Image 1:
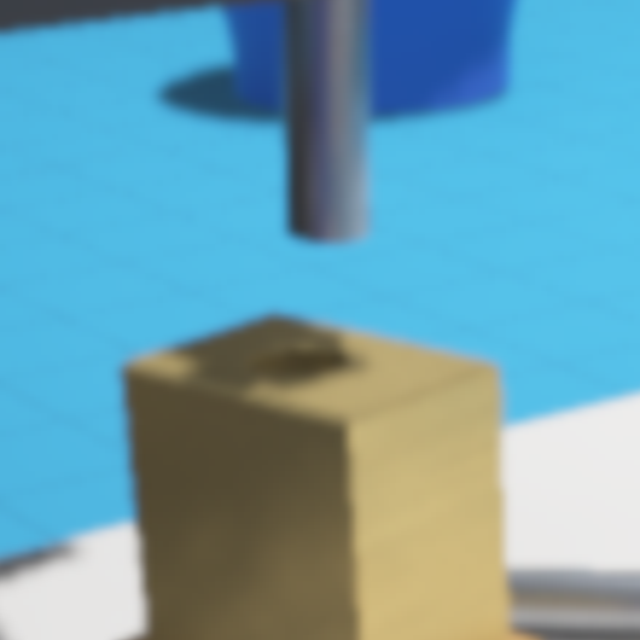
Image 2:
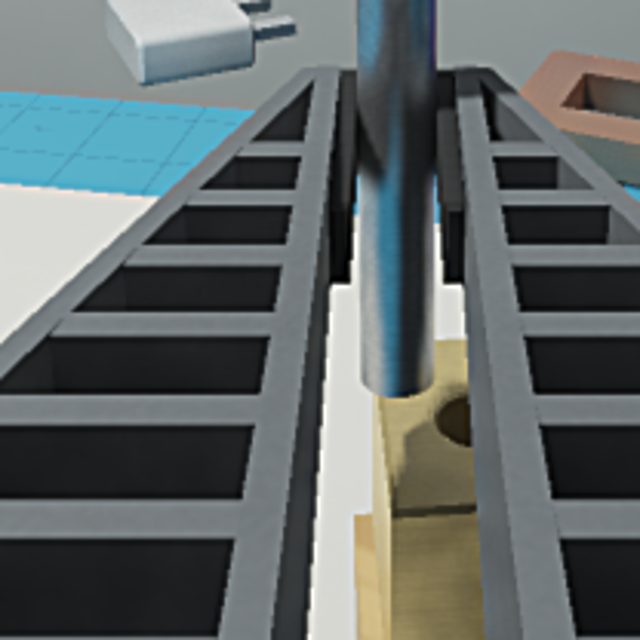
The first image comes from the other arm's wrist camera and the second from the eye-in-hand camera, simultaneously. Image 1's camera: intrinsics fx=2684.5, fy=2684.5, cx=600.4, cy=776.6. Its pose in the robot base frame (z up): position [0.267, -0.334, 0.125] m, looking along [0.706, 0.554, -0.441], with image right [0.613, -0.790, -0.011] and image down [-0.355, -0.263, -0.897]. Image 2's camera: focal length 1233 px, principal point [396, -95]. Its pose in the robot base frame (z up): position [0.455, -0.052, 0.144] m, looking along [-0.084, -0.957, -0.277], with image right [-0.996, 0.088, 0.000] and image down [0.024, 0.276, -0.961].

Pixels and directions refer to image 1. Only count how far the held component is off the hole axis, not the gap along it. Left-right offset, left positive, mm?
-3.4 mm
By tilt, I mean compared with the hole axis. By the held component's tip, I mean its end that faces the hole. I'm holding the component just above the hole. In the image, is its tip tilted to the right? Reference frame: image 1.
No
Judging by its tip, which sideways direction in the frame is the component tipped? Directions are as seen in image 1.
Left
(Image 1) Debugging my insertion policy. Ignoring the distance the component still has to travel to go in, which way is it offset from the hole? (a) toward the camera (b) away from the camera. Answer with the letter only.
b
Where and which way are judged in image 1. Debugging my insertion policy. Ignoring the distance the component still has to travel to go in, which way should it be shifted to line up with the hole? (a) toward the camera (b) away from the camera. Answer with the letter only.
a
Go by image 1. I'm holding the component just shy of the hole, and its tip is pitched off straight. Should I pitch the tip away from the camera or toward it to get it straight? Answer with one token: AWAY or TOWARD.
TOWARD
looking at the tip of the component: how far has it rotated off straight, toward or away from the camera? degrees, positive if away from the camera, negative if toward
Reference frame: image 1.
+3°
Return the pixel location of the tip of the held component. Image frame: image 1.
[327, 231]
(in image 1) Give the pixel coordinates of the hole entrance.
[298, 359]
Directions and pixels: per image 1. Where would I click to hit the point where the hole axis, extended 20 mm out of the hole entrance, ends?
[284, 140]
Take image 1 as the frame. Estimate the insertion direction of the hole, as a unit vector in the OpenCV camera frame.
[0.01, 0.90, 0.44]
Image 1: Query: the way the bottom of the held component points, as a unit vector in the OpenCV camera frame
[-0.04, 0.88, 0.48]
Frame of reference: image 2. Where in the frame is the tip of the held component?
[397, 375]
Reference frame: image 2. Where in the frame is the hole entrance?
[476, 418]
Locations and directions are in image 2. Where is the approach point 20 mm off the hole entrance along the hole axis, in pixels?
[479, 260]
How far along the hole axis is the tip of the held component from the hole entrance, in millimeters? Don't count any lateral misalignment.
9.3 mm
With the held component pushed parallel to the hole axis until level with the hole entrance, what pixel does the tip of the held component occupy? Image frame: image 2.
[397, 449]
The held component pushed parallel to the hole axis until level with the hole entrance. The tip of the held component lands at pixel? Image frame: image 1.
[333, 328]
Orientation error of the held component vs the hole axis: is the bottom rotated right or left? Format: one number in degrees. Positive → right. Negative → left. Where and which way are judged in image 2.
0
